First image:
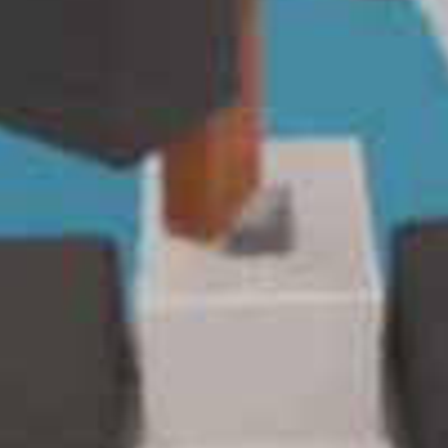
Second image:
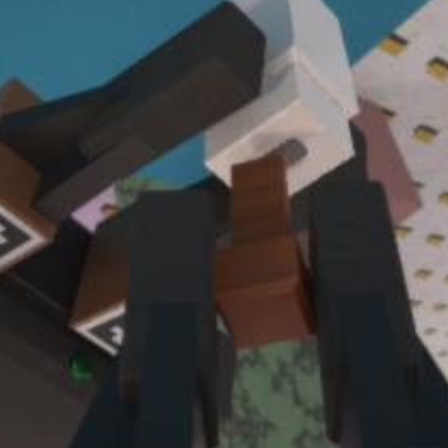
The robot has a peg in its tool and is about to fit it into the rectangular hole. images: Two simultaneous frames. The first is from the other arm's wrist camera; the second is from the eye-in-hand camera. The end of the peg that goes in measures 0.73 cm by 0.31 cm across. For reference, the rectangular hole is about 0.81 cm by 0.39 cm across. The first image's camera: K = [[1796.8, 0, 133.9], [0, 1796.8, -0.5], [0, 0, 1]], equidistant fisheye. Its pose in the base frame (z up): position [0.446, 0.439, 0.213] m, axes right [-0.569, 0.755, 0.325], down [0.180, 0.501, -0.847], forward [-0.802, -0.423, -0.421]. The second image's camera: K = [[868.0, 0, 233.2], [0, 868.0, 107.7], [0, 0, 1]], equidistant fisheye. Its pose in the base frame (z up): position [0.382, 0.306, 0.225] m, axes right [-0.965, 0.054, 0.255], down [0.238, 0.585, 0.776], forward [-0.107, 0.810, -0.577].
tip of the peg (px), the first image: (213, 207)
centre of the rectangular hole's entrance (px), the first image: (255, 212)
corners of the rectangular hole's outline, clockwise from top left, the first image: (219, 176), (287, 174), (293, 251), (220, 253)
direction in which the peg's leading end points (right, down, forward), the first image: [0.06, 0.90, 0.43]
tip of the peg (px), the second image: (258, 167)
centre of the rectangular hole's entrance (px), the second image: (279, 161)
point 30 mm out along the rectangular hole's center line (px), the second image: (294, 328)
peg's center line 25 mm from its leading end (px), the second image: (265, 306)
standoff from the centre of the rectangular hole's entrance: 0.18 cm
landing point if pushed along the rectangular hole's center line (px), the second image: (257, 159)
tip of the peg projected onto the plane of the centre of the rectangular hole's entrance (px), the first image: (215, 234)
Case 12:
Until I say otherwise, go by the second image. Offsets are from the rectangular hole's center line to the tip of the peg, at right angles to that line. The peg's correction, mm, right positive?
3.0 mm
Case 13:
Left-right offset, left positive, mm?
3.0 mm
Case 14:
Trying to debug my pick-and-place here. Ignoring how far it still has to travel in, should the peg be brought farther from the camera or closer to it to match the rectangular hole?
Farther
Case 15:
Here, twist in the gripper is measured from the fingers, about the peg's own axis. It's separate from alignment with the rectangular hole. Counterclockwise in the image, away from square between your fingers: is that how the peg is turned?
Yes
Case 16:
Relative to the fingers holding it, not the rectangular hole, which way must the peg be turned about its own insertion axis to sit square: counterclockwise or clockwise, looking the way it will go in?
Clockwise
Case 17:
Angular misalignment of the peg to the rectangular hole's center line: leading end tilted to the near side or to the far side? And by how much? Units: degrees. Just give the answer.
0°
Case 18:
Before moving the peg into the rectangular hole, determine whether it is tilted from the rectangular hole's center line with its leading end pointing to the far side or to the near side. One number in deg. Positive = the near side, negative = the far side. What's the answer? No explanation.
0
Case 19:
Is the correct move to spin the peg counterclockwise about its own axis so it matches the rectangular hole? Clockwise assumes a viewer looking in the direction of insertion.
yes
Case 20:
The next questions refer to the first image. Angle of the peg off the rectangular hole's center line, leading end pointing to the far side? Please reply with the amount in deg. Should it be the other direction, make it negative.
0
